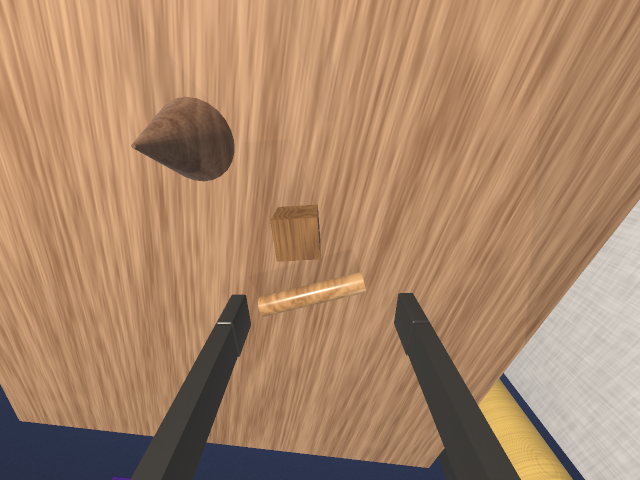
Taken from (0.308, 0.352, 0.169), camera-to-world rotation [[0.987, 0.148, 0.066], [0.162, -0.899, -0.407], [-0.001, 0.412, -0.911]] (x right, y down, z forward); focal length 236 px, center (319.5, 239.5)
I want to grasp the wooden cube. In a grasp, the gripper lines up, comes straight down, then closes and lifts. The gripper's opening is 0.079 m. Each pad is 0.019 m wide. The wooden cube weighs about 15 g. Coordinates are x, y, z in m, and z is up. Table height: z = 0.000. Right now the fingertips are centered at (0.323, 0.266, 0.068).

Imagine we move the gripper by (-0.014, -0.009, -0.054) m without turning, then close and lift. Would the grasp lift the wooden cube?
No.

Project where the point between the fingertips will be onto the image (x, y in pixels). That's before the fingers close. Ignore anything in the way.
(300, 268)

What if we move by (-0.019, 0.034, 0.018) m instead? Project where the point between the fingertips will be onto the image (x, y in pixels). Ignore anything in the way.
(289, 267)

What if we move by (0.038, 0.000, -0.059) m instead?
(369, 264)

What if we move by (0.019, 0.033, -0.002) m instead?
(371, 259)

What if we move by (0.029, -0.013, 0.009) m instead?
(372, 345)

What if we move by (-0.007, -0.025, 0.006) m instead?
(303, 350)

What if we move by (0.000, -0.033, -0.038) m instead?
(314, 309)

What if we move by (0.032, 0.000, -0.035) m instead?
(367, 280)

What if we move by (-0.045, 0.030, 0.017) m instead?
(227, 266)
